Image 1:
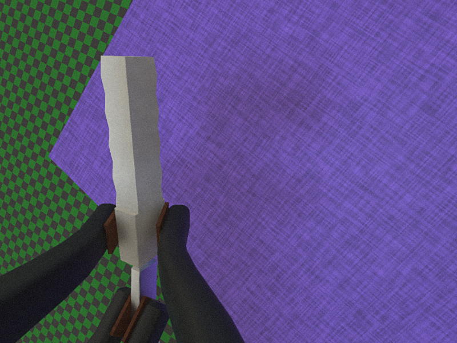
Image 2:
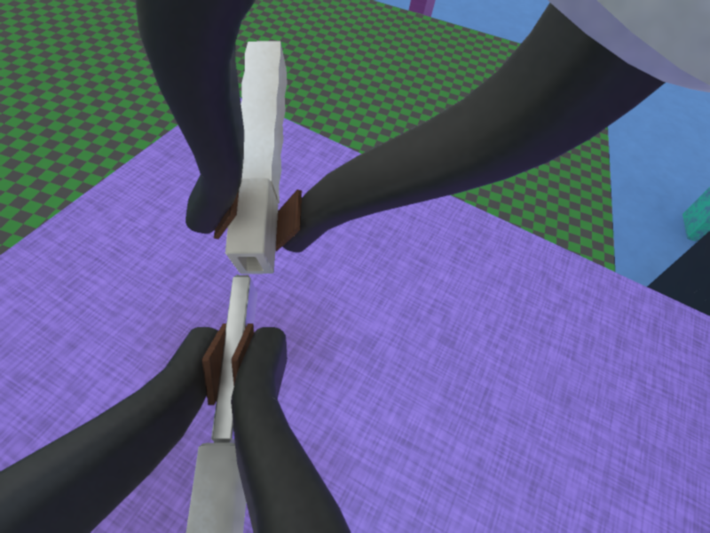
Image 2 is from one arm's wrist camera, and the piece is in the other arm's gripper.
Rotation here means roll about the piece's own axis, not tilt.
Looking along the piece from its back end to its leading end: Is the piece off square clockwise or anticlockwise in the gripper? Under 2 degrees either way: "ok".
clockwise
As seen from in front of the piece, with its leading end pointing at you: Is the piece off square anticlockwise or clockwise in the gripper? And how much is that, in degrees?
31 degrees anticlockwise
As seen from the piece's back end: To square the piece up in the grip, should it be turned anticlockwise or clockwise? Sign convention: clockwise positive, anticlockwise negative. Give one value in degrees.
-31
